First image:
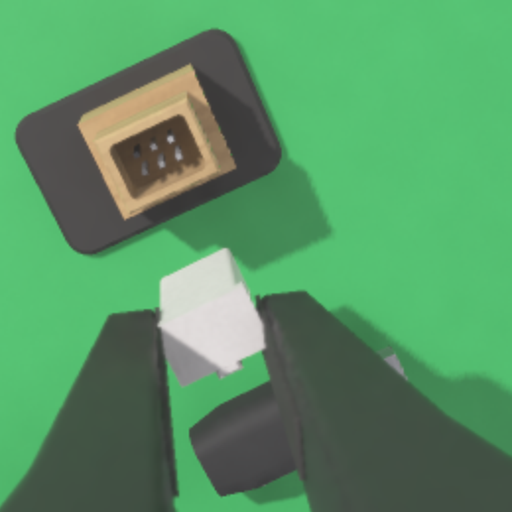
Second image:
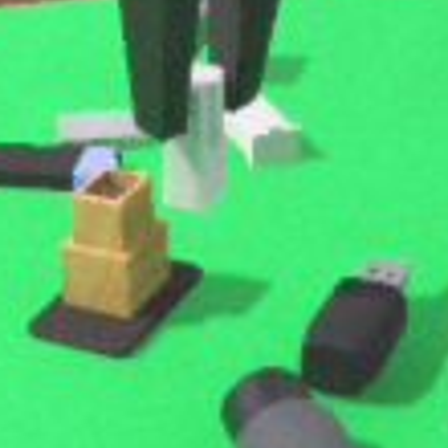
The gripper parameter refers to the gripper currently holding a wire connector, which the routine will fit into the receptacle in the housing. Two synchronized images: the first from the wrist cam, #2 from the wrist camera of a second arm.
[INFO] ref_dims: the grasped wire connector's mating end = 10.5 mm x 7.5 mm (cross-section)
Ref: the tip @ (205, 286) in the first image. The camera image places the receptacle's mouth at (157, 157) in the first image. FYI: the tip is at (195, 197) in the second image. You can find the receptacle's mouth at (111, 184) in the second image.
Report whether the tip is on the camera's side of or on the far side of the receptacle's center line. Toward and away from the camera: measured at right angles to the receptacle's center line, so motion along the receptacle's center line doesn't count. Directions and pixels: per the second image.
camera's side
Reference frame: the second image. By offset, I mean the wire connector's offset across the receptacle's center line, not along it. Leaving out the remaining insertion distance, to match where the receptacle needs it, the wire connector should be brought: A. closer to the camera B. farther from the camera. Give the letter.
B
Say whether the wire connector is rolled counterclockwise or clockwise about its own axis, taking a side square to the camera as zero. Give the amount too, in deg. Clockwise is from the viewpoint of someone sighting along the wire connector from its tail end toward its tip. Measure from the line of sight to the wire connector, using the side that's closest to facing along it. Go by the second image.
Unclear from this view: somewhere between 47° clockwise and 14° clockwise. I'd look again from closer, or from another side.
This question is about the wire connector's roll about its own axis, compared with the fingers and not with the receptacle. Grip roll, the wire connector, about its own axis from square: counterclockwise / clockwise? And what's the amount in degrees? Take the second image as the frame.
counterclockwise, 20°
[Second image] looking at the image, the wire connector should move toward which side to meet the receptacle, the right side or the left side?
the left side
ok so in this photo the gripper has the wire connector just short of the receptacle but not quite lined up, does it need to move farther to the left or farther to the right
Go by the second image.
farther to the left
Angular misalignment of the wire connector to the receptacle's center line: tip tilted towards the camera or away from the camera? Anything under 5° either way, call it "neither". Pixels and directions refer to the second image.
neither
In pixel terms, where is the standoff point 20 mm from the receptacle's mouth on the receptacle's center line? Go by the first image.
(157, 182)
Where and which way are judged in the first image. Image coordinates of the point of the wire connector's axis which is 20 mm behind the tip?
(210, 328)
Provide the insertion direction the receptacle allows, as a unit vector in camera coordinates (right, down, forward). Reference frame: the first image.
[-0.08, -0.35, 0.93]
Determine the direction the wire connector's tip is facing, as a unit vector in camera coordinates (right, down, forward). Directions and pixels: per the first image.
[-0.08, -0.35, 0.93]
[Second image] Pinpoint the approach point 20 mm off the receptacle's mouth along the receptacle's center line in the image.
(106, 86)
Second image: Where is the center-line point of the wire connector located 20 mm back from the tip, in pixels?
(192, 97)
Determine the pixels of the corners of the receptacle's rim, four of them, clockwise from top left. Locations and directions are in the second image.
(79, 193), (106, 169), (143, 176), (116, 200)
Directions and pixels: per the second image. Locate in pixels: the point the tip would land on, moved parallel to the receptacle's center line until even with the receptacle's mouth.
(195, 205)
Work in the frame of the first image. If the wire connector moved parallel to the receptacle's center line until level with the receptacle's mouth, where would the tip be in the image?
(204, 284)
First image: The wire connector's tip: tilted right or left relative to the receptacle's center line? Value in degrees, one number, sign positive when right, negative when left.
0
